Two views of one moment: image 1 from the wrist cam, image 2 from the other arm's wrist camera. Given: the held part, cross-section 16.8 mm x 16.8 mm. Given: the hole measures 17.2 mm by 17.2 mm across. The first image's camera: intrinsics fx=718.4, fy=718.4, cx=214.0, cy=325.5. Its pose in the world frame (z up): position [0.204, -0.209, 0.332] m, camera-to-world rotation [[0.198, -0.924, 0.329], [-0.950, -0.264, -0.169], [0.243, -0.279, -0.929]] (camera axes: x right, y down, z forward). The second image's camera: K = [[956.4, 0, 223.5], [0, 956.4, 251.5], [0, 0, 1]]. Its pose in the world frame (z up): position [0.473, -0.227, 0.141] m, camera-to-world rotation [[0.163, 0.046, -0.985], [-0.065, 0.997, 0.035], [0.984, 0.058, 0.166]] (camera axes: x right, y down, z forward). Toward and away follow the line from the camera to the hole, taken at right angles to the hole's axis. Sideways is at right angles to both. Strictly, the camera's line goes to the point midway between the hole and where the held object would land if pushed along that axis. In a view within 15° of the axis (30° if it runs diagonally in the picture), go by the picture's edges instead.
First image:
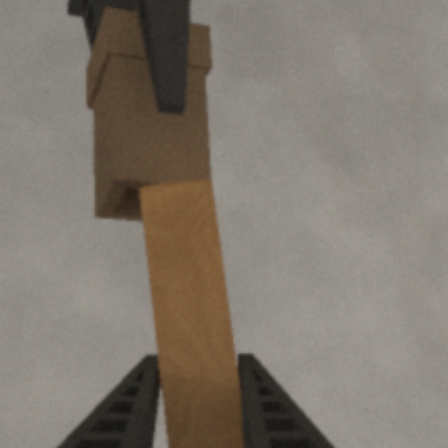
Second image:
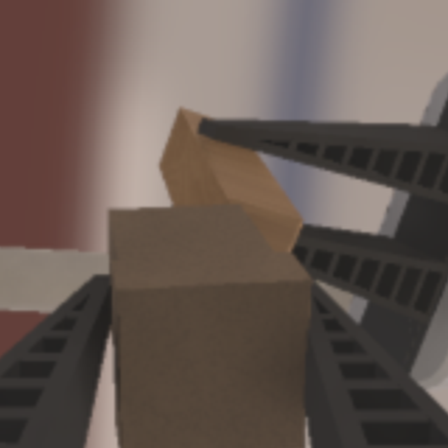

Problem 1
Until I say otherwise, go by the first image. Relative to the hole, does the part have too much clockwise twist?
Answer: No.
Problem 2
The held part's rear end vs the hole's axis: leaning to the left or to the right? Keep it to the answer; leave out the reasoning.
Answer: Right
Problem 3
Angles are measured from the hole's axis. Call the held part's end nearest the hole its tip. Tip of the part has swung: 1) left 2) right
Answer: 1
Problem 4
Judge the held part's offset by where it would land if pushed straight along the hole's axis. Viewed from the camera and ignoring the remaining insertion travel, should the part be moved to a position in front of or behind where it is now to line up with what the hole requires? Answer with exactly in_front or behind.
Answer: behind
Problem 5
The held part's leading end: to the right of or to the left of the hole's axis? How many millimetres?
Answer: 6.4 mm right
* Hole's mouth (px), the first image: (151,204)
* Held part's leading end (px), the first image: (176,195)
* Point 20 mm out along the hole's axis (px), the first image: (154,277)
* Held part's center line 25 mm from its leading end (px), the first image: (188,294)
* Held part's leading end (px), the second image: (251,248)
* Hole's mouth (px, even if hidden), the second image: (174,268)
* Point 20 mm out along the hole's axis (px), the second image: (162,237)
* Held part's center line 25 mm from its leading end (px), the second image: (229,205)
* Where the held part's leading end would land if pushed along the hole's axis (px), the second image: (255,255)
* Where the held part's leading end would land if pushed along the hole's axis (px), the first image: (175,179)
